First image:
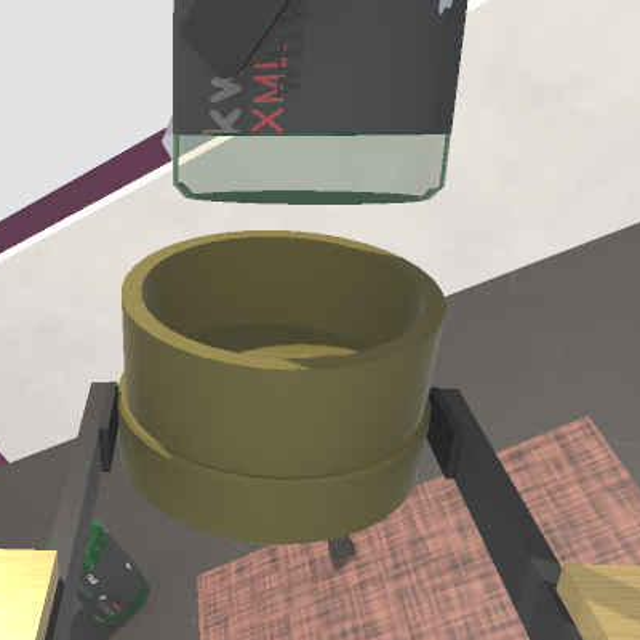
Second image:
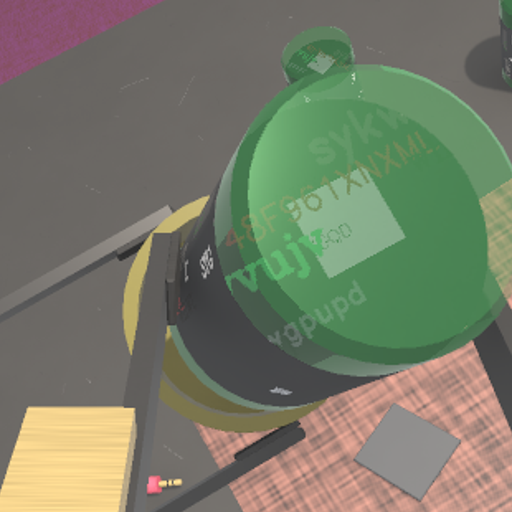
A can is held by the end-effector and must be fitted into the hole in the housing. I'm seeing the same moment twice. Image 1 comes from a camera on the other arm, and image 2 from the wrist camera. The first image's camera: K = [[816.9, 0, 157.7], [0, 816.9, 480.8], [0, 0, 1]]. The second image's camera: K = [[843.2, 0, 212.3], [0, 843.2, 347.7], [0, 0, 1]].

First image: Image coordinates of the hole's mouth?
(280, 289)

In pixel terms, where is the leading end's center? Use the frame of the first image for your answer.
(304, 196)

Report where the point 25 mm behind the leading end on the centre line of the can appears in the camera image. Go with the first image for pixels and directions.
(315, 30)

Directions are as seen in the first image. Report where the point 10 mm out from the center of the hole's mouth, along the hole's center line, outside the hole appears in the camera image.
(285, 234)

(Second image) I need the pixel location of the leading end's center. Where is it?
(267, 307)

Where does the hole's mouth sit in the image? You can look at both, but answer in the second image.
(243, 310)

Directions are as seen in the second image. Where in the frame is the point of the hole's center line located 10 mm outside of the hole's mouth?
(244, 307)

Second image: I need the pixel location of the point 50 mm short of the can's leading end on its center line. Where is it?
(350, 237)

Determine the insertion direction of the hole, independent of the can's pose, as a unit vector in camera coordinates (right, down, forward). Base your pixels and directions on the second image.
[0.03, 0.04, 1.00]

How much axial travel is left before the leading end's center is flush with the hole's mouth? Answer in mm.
15.1 mm

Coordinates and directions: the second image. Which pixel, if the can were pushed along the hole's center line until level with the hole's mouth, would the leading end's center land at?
(265, 313)

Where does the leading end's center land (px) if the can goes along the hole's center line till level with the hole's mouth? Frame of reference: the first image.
(296, 279)

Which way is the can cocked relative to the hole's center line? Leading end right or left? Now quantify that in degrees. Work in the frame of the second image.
left, 13°

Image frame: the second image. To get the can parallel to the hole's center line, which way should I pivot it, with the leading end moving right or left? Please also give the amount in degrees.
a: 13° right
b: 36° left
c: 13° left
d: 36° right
a

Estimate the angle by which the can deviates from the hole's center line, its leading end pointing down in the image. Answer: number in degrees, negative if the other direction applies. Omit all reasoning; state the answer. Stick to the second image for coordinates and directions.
8

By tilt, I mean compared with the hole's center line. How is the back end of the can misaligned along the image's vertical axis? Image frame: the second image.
Tilted up

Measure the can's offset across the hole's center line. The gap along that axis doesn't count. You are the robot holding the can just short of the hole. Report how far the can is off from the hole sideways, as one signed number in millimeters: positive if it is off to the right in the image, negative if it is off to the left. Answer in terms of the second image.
+5.1 mm

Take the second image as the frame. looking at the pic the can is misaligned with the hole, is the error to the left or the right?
to the right
